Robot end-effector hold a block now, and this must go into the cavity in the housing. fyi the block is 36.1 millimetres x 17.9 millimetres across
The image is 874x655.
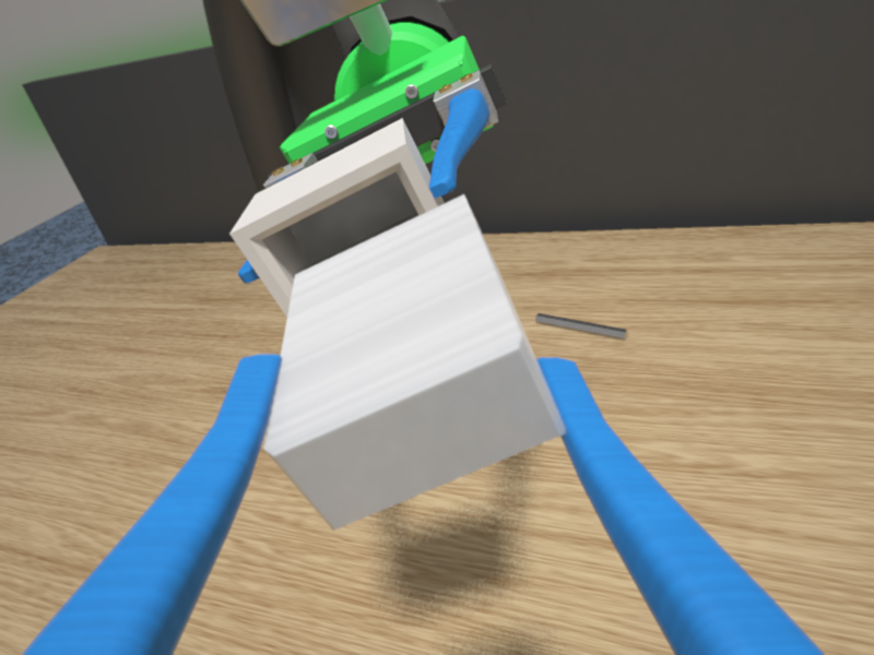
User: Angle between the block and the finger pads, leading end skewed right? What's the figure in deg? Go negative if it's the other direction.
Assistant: -2
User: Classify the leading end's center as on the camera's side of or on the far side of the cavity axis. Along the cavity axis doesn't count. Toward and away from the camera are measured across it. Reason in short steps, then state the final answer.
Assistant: Leading end at [398, 270], cavity at [346, 241]
Gap along the axis ≈ 30.3 mm
Pushed straight in, it lands at [396, 223]
Its miss has a component of 22.2 px towards the camera
Scale that way ≈ 3.95 px/mm
Offset = 22.2 / 3.95 = 5.6 mm
Answer: Camera's side
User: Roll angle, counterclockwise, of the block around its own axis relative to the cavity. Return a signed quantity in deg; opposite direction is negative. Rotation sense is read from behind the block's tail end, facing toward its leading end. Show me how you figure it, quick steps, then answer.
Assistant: Across its leading end, its midline runs from [323, 305] to [476, 234]
Matched to the cavity, that would run from [324, 306] to [476, 233]
So it's rolled about 1° clockwise
Answer: -1
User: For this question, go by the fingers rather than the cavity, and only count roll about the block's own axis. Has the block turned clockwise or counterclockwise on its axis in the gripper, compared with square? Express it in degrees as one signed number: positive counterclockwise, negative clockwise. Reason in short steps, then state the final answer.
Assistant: Across its leading end, its midline runs from [323, 305] to [476, 234]
Square in the fingers, that would run from [311, 269] to [483, 271]
So it's rolled about 28° counterclockwise
Answer: +28
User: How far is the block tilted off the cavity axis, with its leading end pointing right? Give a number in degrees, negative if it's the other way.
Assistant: -2
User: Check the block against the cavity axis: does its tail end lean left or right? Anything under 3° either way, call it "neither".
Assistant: neither
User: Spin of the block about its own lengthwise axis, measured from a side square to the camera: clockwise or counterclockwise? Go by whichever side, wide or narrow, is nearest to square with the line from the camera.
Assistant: Counterclockwise
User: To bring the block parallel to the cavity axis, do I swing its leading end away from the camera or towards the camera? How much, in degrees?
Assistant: Away, 4°
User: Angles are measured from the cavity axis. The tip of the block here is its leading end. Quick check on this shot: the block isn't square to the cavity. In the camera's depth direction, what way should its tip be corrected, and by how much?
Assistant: Away from the camera, 4°
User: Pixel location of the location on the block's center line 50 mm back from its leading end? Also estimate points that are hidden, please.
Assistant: [419, 435]
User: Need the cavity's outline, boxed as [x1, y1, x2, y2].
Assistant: [260, 173, 431, 304]
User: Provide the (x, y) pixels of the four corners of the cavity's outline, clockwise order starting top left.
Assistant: [260, 242], [396, 173], [431, 240], [301, 304]
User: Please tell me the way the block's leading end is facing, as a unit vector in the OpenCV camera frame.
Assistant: [-0.12, -0.52, 0.85]
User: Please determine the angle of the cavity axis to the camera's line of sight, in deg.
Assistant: 20°
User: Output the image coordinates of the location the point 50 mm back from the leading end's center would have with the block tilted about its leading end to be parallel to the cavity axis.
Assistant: [405, 414]
